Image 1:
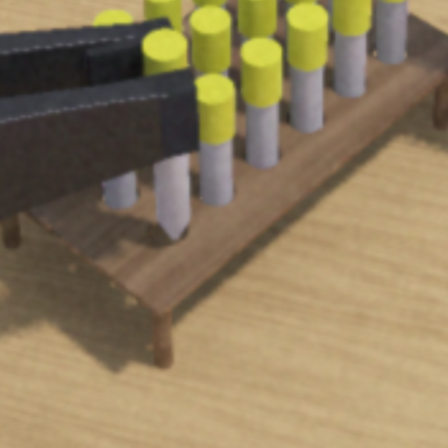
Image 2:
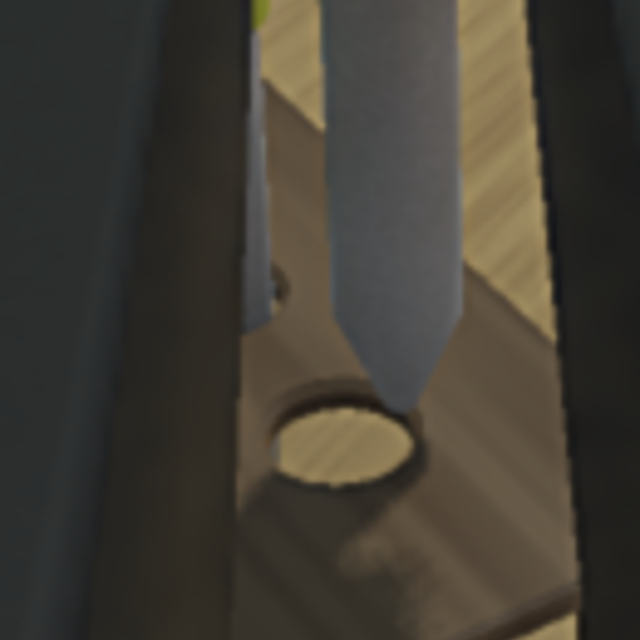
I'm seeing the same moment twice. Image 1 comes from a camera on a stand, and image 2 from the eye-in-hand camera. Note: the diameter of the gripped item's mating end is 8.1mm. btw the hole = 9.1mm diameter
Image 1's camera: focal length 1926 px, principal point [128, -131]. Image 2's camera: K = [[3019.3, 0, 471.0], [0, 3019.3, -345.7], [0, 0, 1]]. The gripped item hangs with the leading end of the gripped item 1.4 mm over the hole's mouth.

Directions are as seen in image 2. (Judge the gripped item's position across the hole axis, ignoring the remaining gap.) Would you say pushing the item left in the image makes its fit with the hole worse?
No

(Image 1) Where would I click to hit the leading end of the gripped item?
[174, 236]

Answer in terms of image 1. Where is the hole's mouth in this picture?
[168, 229]

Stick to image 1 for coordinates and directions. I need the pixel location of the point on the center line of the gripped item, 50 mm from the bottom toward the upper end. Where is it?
[167, 89]

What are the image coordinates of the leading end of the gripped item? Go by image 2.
[400, 402]

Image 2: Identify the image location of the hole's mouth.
[339, 429]

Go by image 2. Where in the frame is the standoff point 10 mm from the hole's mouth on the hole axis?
[334, 294]

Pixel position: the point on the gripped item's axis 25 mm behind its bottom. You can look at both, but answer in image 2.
[390, 52]

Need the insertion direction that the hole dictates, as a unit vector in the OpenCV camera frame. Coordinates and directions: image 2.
[0.02, 0.92, 0.40]

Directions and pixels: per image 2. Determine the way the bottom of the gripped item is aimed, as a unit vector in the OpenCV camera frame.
[0.02, 0.92, 0.40]

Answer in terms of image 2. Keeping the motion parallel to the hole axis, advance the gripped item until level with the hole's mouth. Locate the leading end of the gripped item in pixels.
[401, 421]

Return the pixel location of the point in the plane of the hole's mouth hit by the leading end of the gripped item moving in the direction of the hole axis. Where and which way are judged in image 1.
[174, 240]

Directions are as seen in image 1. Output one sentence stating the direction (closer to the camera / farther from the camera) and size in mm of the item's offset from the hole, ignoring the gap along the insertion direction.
The item is 3.6 mm closer to the camera.

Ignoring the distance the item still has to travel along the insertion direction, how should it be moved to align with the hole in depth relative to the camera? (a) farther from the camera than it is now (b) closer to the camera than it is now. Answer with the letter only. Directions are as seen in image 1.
a
